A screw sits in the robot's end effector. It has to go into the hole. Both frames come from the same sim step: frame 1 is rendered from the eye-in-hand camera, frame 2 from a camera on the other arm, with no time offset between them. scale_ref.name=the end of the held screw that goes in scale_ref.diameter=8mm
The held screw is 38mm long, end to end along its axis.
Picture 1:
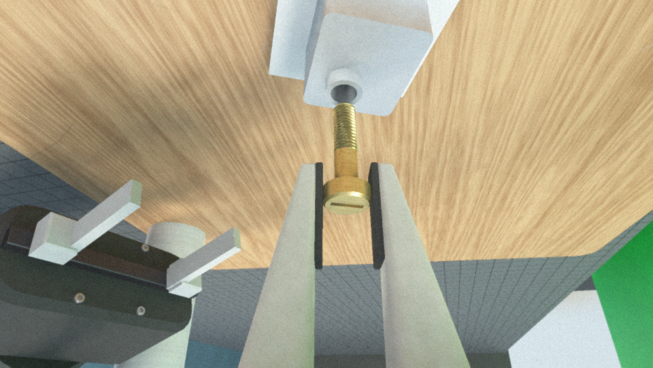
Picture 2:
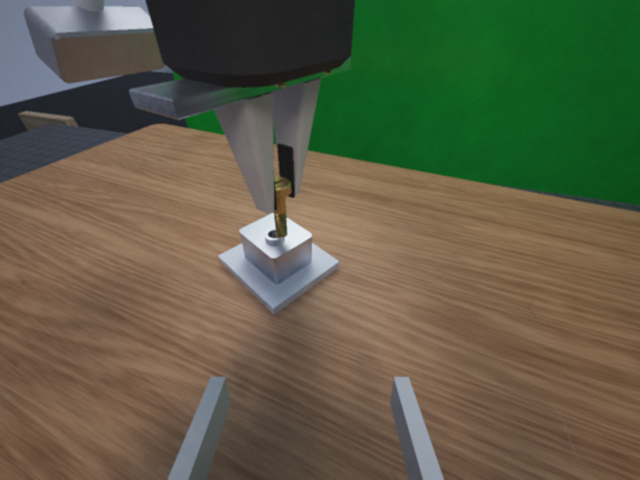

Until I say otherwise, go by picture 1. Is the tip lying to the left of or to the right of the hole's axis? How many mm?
0.1 mm right
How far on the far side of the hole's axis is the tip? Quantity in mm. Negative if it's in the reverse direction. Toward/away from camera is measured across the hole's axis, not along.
+6.1
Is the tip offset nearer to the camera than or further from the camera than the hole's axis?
Further
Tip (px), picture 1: (344, 109)
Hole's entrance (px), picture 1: (343, 93)
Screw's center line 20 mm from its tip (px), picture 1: (345, 156)
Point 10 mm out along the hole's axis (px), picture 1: (344, 116)
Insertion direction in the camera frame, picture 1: [0.01, -0.88, 0.48]
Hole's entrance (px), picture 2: (274, 233)
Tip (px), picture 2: (281, 234)
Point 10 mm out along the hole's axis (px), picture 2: (273, 221)
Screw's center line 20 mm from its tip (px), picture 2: (279, 208)
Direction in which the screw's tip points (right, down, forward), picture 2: [-0.02, 0.77, 0.63]
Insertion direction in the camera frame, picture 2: [-0.01, 0.77, 0.64]
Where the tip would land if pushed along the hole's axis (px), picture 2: (282, 236)
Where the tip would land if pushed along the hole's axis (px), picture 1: (344, 105)
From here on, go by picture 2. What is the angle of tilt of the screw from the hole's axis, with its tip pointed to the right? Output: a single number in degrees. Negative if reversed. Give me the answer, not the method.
-0.5
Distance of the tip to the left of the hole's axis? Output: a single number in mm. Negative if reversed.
-4.7
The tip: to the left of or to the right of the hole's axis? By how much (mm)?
4.7 mm right
